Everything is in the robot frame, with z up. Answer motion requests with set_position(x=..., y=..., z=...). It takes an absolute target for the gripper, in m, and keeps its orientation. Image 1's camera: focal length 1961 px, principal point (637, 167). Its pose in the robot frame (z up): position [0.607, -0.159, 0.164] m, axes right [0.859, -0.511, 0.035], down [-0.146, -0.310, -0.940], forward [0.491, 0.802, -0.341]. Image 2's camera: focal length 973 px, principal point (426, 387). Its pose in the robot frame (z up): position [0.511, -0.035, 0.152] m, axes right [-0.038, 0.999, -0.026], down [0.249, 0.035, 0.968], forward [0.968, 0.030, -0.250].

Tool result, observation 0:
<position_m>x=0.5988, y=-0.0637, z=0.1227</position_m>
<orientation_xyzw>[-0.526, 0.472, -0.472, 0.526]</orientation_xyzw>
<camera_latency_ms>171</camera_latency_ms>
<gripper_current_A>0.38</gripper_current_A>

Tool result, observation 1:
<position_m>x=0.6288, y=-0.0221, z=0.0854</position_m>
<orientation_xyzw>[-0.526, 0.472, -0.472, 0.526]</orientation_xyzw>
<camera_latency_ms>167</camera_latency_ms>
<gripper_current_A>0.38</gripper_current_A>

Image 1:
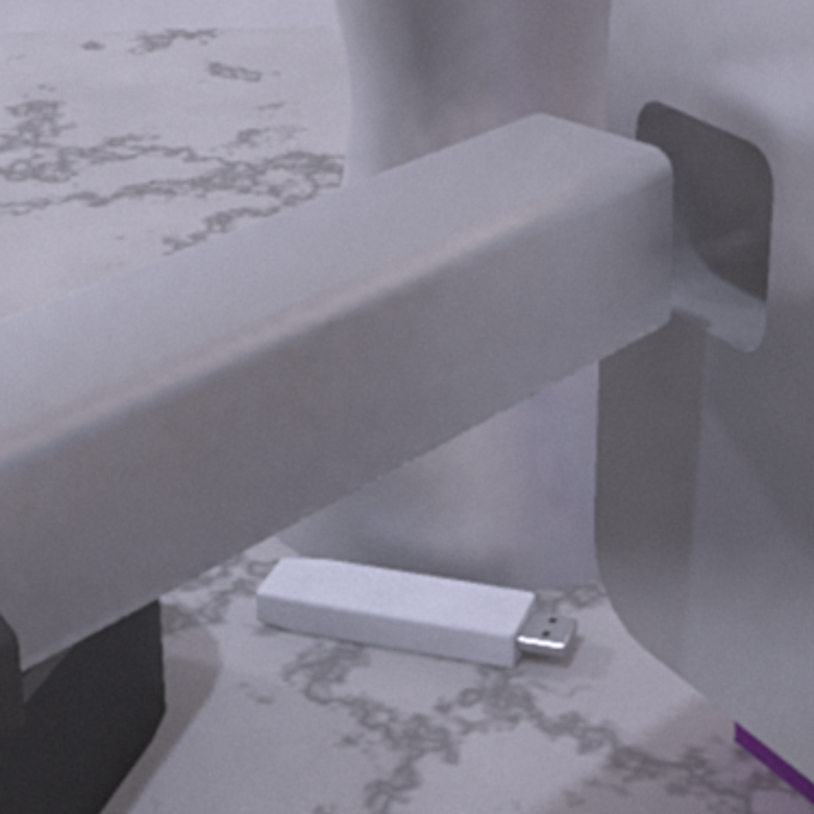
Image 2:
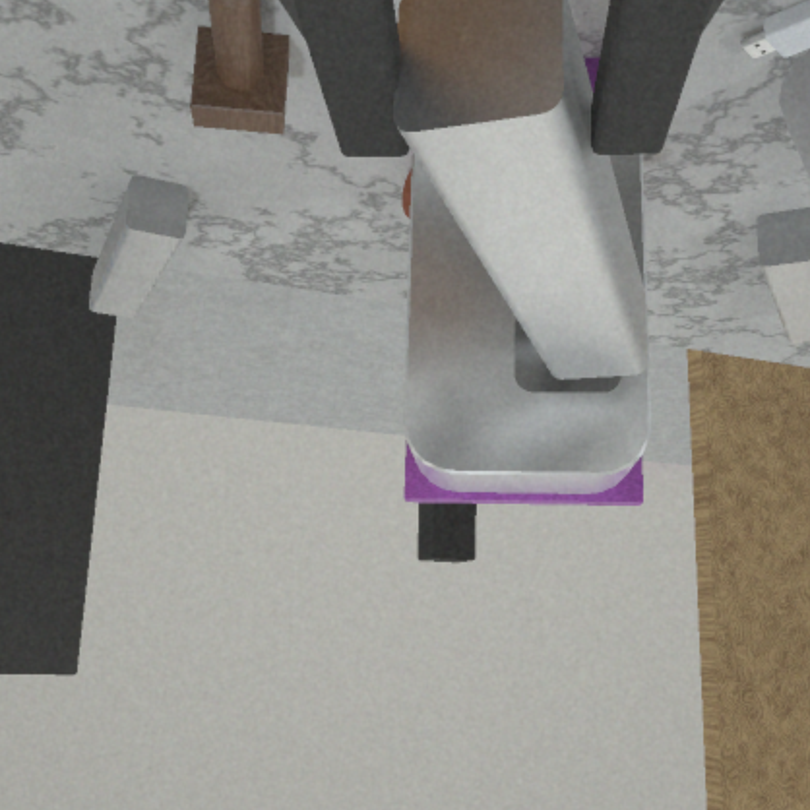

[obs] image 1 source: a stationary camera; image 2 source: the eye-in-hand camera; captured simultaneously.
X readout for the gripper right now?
0.6288
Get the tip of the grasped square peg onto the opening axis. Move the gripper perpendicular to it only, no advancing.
set_position(x=0.6294, y=-0.0276, z=0.0848)
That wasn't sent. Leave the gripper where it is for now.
set_position(x=0.6288, y=-0.0221, z=0.0854)
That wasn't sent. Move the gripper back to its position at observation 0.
set_position(x=0.5988, y=-0.0637, z=0.1227)
